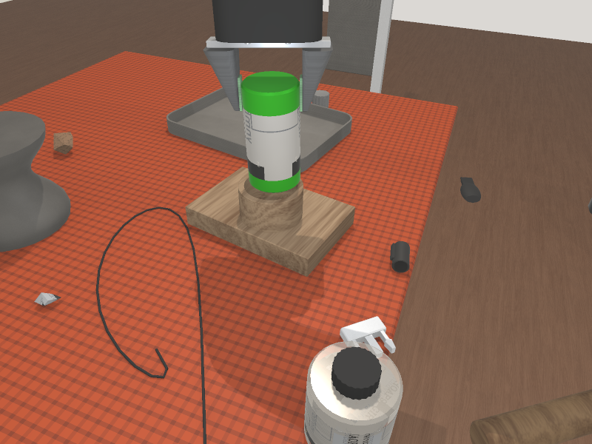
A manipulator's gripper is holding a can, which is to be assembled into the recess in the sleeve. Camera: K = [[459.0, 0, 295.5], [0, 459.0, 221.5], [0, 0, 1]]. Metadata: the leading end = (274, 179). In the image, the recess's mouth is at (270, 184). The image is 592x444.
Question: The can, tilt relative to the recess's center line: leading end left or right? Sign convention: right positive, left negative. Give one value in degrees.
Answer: +2.0

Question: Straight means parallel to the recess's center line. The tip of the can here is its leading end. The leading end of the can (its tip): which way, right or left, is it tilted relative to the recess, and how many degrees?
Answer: Right, 2.0°

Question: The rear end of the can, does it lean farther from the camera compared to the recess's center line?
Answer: no

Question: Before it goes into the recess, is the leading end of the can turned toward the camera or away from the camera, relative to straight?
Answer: away

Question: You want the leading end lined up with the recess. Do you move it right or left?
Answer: left

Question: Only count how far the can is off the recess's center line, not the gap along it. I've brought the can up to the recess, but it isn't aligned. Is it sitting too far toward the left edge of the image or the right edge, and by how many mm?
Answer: The right edge, 4 mm

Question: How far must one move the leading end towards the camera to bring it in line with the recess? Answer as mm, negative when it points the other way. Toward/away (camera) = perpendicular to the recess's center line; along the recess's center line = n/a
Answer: +9

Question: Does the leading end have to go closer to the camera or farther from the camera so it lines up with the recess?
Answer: closer
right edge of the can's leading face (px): (298, 178)
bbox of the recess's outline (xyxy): [243, 170, 297, 200]
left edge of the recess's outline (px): (244, 184)
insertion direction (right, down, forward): [-0.02, 0.79, 0.61]
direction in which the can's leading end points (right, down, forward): [0.01, 0.78, 0.63]
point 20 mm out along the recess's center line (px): (270, 168)
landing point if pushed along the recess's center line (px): (274, 180)
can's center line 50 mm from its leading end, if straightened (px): (274, 135)
